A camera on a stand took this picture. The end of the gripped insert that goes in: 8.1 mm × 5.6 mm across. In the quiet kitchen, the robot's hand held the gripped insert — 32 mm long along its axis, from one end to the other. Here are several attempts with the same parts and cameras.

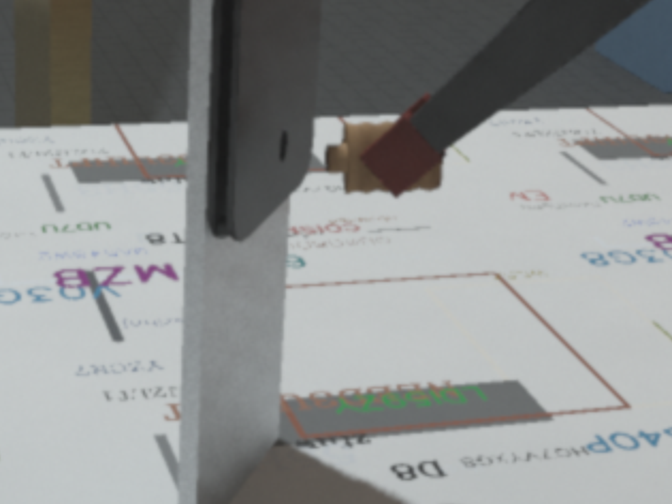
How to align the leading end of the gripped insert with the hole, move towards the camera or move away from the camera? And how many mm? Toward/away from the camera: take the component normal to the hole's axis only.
Towards, 1 mm
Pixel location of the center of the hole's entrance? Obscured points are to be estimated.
[283, 145]
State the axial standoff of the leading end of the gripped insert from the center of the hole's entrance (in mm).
13 mm

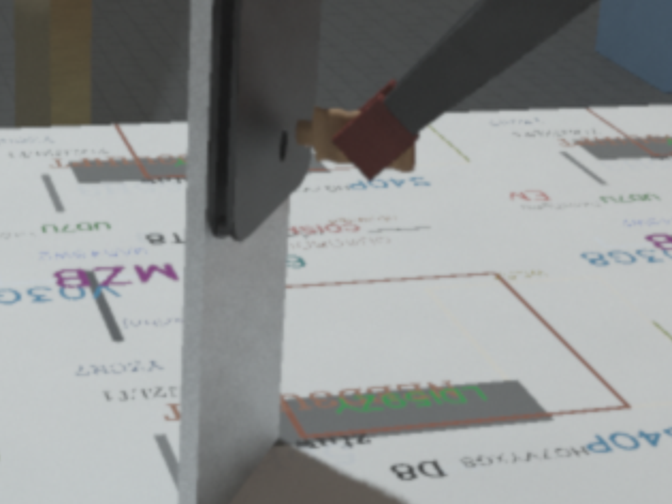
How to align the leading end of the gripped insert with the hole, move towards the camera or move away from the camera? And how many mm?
Towards, 1 mm
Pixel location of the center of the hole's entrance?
[283, 145]
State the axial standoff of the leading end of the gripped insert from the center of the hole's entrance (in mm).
3 mm

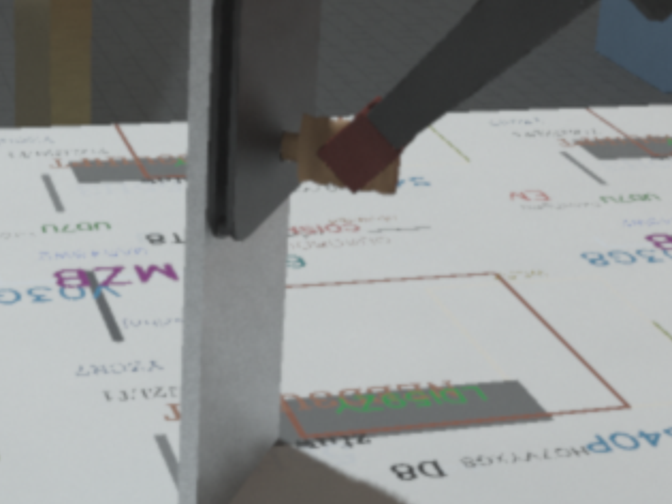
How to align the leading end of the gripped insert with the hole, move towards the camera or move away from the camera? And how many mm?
0 mm
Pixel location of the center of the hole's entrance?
[283, 145]
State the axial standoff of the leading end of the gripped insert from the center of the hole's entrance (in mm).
0 mm

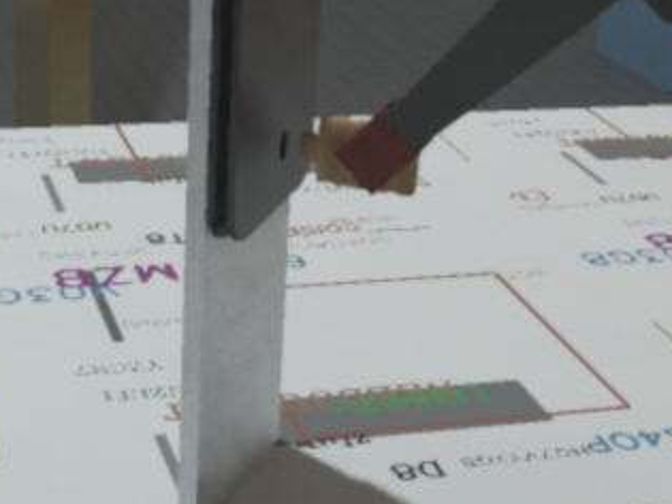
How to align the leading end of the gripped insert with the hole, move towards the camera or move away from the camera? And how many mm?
Away, 1 mm
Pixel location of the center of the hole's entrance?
[283, 145]
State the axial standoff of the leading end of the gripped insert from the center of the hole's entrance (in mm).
6 mm

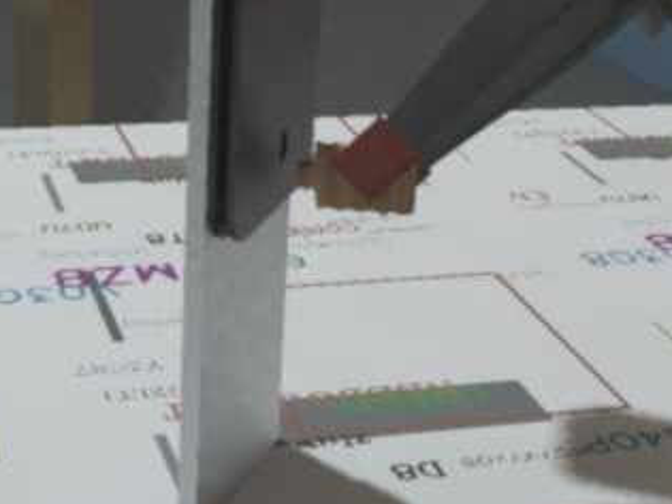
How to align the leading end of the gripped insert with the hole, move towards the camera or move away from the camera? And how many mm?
Towards, 4 mm
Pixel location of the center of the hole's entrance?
[283, 145]
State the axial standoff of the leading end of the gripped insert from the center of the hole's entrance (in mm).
4 mm

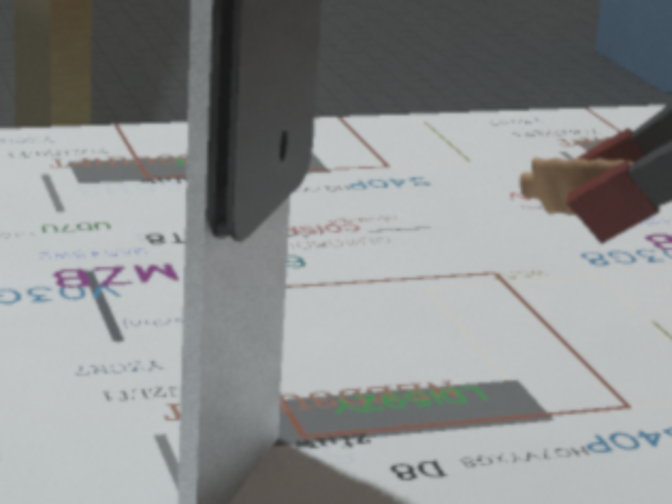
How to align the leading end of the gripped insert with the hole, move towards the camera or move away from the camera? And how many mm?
Towards, 1 mm
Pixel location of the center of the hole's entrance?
[283, 145]
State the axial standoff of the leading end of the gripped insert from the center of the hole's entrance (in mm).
66 mm

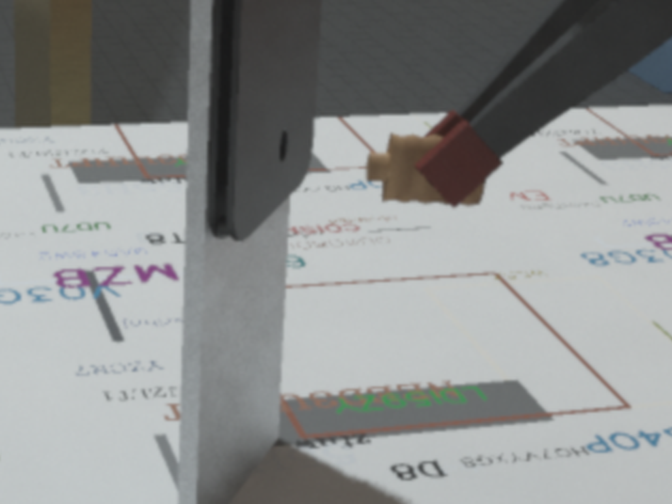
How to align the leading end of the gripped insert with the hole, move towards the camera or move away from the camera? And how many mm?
Away, 3 mm
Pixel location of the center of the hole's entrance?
[283, 145]
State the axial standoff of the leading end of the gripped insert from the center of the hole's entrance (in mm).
25 mm

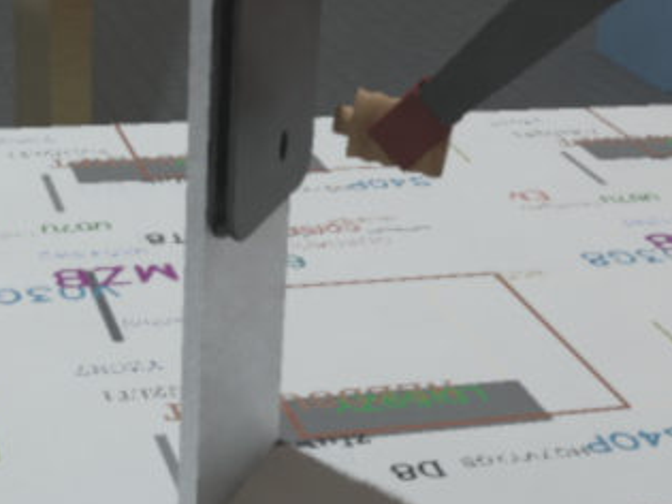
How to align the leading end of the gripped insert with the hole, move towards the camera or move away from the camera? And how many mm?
Towards, 9 mm
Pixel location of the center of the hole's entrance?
[283, 145]
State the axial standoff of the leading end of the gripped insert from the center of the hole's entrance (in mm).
11 mm
